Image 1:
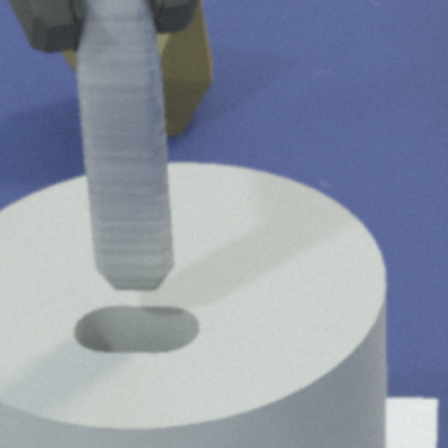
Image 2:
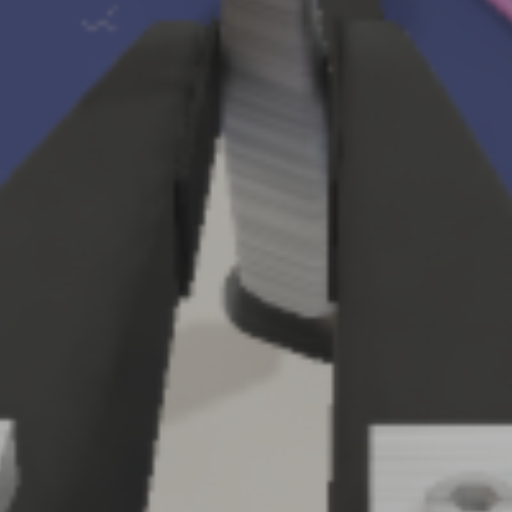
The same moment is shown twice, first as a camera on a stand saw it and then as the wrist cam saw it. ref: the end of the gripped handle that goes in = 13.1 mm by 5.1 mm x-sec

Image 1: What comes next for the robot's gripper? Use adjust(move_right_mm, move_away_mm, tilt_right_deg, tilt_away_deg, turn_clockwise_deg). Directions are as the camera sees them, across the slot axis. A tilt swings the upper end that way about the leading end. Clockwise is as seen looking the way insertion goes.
adjust(-0.5, -2.6, 0, 0, 0)
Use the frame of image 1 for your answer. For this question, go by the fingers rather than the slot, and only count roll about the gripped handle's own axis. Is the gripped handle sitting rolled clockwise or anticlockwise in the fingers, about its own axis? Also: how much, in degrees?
clockwise, 22 degrees
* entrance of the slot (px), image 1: (136,329)
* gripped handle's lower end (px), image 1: (136,285)
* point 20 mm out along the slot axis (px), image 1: (128,227)
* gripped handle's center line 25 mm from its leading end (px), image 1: (125,155)
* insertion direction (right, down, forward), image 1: [0.00, 0.89, 0.46]
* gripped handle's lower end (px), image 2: (291,299)
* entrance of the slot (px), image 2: (301,305)
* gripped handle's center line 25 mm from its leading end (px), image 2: (284,200)
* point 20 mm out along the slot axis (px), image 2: (296,230)
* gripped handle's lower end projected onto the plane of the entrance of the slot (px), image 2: (293,323)
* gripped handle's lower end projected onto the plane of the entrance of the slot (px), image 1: (138,319)
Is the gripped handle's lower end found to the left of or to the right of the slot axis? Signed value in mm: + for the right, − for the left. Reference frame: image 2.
-1
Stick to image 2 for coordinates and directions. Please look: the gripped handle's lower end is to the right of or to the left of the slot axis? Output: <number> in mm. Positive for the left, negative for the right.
1
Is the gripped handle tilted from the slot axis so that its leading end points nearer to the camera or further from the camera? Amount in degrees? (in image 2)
0 degrees
